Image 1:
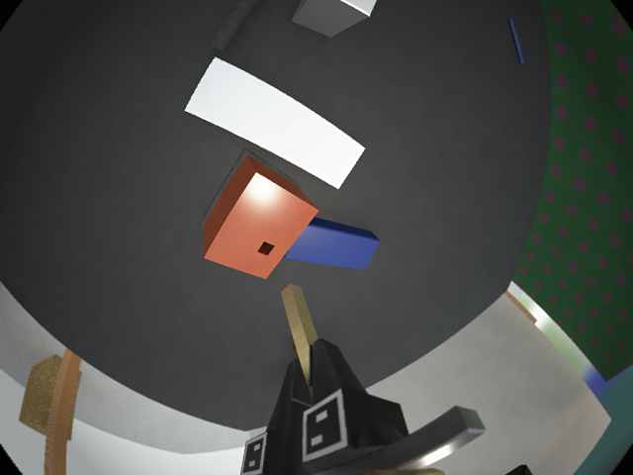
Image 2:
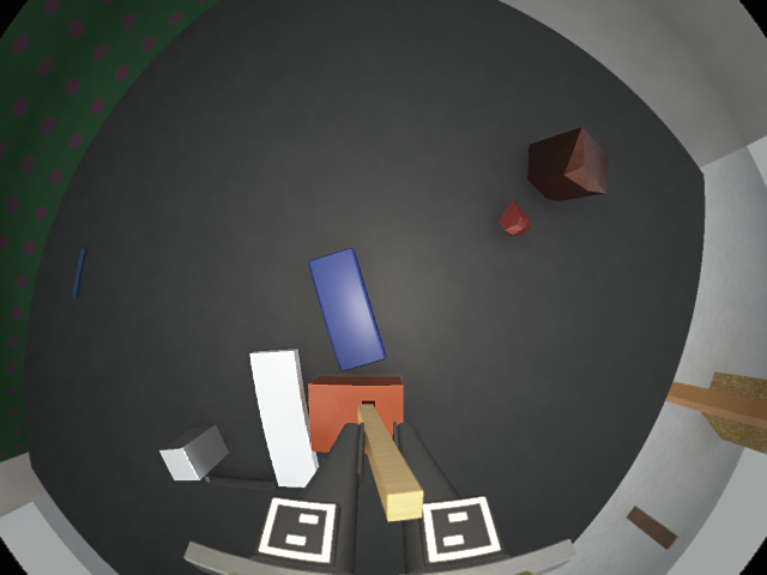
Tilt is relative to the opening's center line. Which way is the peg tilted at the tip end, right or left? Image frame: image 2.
Left

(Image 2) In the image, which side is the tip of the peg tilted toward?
Left

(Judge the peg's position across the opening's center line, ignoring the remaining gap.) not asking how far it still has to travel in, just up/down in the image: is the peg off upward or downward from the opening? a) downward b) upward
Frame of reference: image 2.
b

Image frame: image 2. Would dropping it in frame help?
Yes
